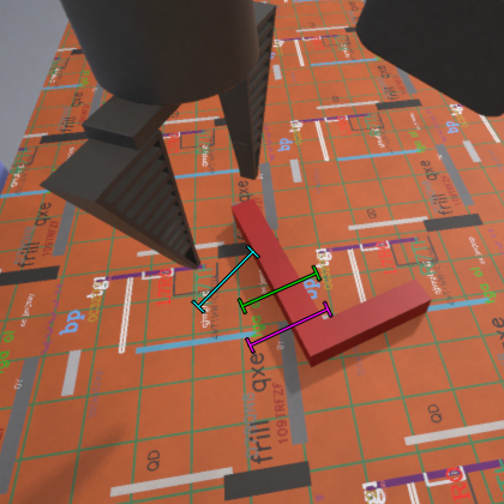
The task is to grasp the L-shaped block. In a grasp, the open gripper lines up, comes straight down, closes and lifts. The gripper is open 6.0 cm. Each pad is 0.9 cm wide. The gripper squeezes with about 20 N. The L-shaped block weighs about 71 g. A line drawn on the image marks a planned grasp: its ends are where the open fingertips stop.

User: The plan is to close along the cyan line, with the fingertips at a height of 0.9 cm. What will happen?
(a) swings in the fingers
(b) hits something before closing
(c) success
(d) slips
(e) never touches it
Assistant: b
